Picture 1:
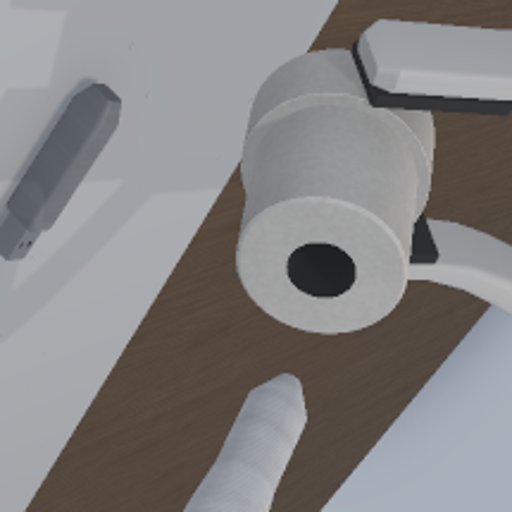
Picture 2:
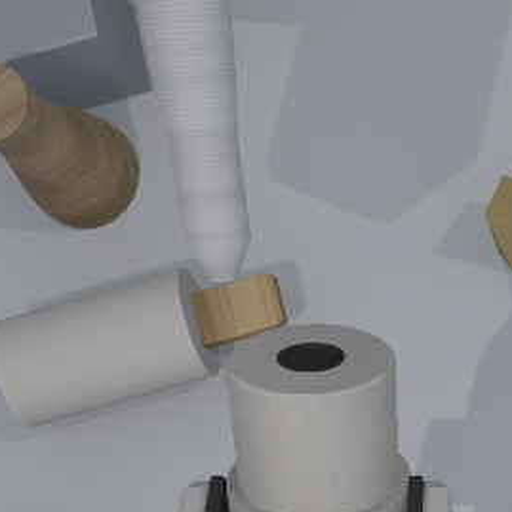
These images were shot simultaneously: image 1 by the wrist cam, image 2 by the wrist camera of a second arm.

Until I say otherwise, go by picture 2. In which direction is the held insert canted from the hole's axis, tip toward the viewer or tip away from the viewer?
Toward
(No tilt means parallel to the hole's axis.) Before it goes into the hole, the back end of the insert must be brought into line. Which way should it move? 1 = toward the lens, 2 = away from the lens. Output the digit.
1
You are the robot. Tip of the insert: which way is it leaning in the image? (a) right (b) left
a
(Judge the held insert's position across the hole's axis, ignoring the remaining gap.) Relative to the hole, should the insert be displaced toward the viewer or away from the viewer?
Toward the viewer
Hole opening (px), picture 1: (321, 270)
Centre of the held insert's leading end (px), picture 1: (289, 383)
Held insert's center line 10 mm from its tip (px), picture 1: (258, 447)
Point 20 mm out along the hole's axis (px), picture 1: (301, 403)
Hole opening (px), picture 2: (310, 357)
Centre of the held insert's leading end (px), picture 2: (223, 279)
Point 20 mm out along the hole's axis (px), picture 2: (298, 182)
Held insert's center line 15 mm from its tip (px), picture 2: (202, 135)
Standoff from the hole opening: 9.0 mm
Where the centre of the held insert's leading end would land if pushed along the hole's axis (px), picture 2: (232, 354)
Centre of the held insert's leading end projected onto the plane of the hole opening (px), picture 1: (298, 326)
